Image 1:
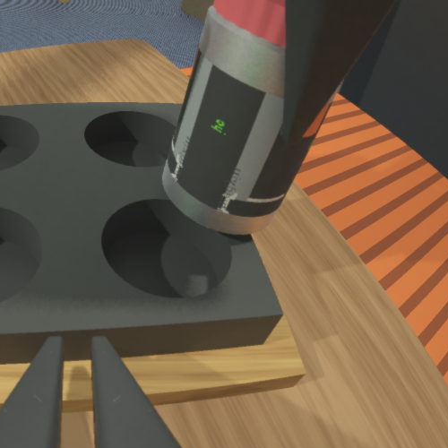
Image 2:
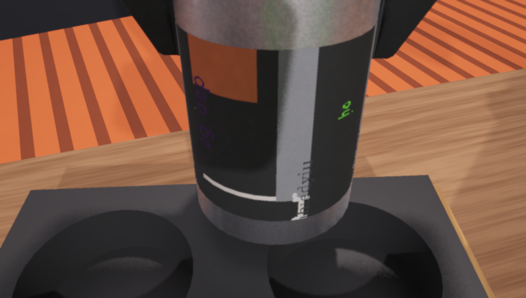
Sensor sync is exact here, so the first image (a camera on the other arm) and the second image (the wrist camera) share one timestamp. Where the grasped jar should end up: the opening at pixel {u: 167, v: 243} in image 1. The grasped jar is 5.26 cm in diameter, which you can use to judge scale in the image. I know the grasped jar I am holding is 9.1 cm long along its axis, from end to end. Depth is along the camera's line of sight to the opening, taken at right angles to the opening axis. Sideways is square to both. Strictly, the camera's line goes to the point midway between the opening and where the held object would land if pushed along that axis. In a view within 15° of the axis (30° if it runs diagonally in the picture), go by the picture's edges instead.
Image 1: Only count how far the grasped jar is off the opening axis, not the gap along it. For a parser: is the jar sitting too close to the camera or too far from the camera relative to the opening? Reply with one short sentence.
It is too far from the camera.
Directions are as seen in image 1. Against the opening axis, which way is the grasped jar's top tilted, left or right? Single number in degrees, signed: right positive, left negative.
4
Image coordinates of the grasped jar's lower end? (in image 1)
(218, 194)
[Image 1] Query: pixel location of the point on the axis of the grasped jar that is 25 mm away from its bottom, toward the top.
(236, 148)
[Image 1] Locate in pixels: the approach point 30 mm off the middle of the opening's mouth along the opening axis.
(181, 186)
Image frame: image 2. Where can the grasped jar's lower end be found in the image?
(273, 191)
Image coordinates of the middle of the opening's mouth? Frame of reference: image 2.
(352, 265)
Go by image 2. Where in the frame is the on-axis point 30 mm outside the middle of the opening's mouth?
(367, 199)
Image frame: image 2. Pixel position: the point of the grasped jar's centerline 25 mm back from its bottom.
(274, 131)
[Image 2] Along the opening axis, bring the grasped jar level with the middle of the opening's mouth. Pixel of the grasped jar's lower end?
(273, 202)
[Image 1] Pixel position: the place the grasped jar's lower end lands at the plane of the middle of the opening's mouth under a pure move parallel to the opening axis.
(215, 203)
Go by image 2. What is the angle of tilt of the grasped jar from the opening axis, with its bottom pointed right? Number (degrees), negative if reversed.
0
